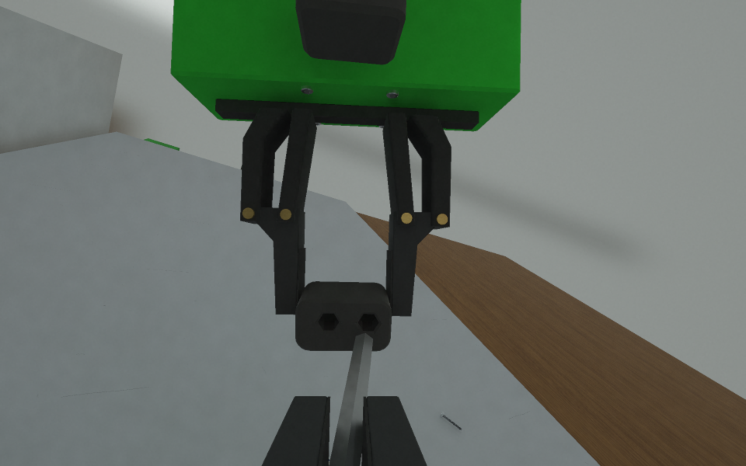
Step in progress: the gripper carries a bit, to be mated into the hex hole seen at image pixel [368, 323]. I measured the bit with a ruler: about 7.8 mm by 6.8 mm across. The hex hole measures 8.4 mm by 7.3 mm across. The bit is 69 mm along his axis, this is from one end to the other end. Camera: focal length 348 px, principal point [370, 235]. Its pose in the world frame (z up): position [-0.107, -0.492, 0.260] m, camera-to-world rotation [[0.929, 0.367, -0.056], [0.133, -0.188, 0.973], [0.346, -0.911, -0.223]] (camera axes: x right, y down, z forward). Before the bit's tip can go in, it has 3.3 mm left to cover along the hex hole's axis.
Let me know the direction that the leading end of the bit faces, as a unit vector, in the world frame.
[-0.07, 1.00, -0.04]

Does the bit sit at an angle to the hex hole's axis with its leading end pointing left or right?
right

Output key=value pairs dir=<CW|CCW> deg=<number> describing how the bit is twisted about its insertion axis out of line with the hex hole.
dir=CCW deg=23

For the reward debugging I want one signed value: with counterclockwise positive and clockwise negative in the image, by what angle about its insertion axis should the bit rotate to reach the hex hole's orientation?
-23°

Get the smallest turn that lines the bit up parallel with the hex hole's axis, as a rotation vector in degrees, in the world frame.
[-2, 0, 6]

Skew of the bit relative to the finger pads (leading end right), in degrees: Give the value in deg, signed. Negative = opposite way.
6

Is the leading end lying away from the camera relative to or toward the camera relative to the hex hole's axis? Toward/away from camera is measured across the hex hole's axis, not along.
away

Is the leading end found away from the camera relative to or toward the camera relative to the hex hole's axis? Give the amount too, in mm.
away, 6 mm

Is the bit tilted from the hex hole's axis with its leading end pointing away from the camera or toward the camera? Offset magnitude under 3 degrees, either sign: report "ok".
ok

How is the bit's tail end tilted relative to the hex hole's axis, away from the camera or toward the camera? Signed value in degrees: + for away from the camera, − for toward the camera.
-1

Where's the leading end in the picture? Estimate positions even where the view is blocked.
[363, 341]

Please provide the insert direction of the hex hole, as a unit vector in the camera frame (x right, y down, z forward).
[-0.05, -0.19, 0.98]

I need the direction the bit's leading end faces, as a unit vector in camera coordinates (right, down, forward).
[0.05, -0.18, 0.98]

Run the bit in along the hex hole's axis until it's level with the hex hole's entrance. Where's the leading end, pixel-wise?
[363, 337]

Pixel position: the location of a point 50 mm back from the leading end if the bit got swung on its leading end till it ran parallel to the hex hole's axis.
[369, 439]

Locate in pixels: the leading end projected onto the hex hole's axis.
[368, 327]

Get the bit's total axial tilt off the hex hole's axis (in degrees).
6 degrees
